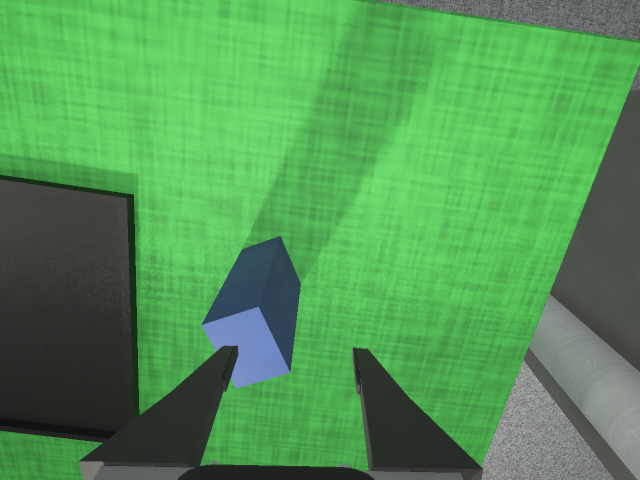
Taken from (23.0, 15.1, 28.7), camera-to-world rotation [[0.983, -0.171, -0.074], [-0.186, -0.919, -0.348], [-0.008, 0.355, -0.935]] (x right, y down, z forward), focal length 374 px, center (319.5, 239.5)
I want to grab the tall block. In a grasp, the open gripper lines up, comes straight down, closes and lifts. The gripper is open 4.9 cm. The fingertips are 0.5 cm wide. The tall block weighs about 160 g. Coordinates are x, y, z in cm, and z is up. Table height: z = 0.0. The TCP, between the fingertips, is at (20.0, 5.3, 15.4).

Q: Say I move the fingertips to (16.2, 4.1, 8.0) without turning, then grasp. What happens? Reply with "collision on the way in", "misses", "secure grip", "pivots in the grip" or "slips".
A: secure grip

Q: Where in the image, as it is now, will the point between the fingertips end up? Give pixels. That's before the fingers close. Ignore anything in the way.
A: (249, 300)

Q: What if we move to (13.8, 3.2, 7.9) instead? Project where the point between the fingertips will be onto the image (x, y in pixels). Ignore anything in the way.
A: (216, 319)

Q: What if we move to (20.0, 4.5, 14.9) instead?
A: (299, 358)

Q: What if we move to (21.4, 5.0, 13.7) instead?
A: (327, 328)

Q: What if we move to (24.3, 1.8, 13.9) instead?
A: (398, 377)
